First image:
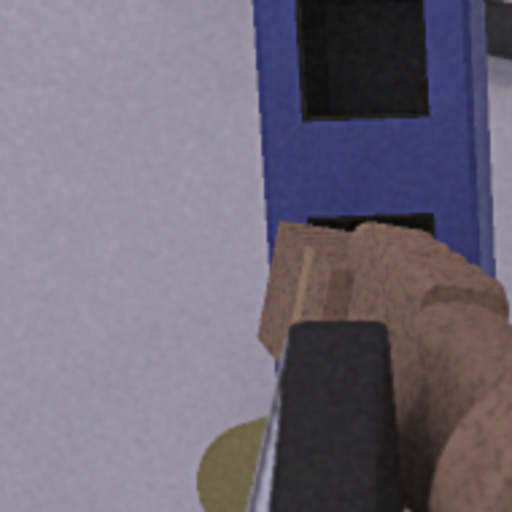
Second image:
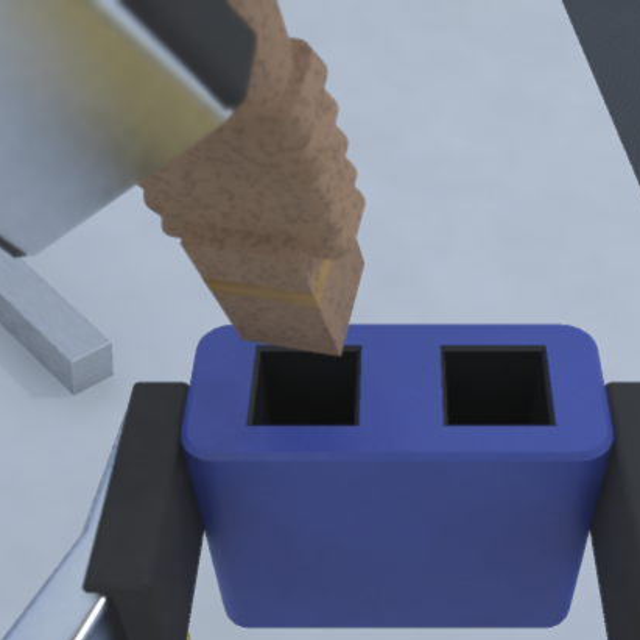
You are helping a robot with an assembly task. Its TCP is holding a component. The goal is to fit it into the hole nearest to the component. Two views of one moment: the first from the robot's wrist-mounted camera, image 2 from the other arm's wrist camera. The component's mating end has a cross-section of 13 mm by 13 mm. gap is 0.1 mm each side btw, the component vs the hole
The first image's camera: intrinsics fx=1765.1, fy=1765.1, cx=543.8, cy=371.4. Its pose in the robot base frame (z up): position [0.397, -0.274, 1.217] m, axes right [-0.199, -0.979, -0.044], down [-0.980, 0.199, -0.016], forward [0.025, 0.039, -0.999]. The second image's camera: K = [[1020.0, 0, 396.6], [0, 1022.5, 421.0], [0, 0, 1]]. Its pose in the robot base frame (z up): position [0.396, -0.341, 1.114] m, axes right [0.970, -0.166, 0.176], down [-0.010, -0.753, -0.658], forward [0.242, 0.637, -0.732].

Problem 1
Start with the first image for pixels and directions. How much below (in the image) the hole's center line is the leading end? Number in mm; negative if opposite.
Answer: -0.2
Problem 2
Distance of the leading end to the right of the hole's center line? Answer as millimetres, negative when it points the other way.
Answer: -4.2
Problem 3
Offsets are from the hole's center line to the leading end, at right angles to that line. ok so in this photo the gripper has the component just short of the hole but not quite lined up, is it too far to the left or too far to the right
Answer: too far to the left
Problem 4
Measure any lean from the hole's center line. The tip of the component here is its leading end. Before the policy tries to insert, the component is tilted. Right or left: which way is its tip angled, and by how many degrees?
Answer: Left, 20 degrees
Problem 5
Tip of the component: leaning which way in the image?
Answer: Left
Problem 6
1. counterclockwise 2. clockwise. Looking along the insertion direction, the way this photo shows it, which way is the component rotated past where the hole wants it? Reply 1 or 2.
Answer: 2
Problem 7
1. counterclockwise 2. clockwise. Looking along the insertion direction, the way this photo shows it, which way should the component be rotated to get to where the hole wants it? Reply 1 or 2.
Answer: 1
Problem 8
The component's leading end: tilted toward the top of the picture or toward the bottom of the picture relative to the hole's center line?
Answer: Up
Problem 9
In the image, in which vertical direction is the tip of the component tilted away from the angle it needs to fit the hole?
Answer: Up
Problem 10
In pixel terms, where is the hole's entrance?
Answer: [374, 278]
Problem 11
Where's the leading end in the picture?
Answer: [325, 286]
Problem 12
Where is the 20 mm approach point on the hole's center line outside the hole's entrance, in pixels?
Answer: [354, 298]
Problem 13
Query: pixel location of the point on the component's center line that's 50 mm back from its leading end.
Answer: [462, 417]
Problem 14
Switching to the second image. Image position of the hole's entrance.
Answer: [305, 384]
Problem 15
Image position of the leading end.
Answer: [304, 303]
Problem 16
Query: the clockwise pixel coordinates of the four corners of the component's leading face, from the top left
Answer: [271, 254], [362, 267], [339, 355], [246, 340]
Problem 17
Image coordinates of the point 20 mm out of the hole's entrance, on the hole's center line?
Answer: [294, 268]
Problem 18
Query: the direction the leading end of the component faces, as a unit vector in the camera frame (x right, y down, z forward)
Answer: [0.13, 0.34, 0.93]
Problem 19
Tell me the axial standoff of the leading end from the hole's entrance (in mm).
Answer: 10.5 mm
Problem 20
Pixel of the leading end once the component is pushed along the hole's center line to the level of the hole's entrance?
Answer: [310, 360]
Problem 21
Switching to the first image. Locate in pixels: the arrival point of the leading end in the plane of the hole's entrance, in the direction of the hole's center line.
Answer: [337, 276]
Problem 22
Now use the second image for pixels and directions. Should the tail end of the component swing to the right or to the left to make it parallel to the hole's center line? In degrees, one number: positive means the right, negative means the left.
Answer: 10
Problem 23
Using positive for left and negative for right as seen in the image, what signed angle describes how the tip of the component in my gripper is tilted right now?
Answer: -10°
